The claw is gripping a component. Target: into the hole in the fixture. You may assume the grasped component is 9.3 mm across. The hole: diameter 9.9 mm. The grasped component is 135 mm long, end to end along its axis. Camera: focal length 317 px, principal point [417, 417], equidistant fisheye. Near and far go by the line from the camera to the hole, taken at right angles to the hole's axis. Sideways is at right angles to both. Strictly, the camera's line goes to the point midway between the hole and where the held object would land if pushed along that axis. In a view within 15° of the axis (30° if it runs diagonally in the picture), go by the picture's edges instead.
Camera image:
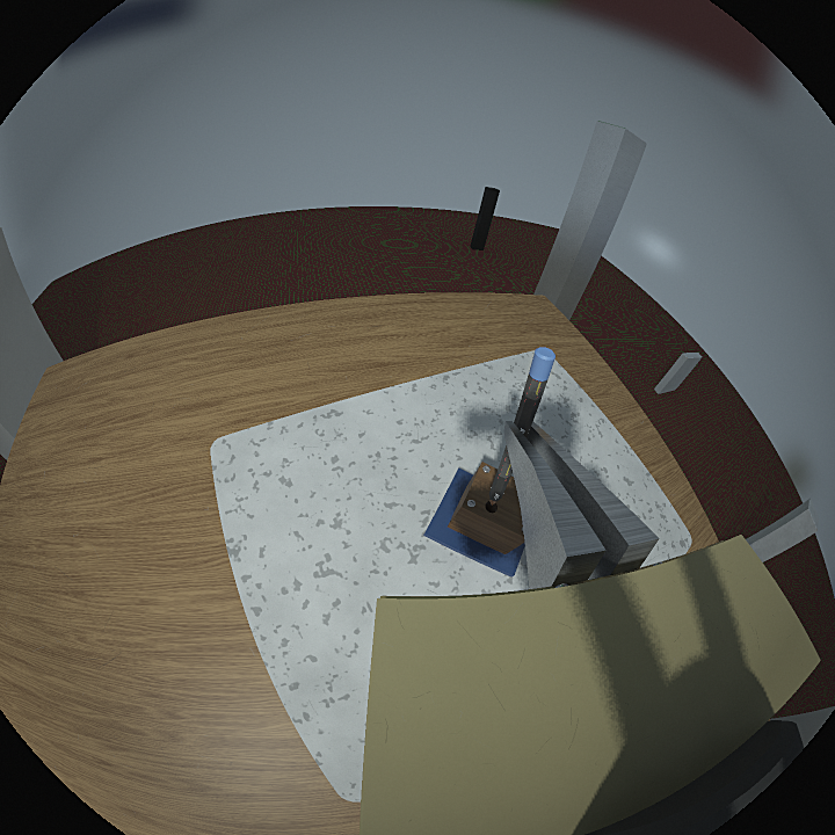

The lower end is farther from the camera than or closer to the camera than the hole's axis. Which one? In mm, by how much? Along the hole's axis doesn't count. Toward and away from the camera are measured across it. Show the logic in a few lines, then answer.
Lower end at [491, 505], hole at [491, 506]
Gap along the axis ≈ 0.2 mm
Pushed straight in, it lands at [491, 505]
Its miss has a component of 0.9 px farther from the camera
Scale that way ≈ 1.17 px/mm
Offset = 0.9 / 1.17 = 0.8 mm
Answer: farther, 0.8 mm
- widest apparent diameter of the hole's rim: 13 px
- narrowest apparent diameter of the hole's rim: 11 px
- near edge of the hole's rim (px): [487, 511]
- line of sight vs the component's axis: 30 degrees
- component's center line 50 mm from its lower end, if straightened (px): [518, 473]
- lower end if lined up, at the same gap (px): [491, 506]
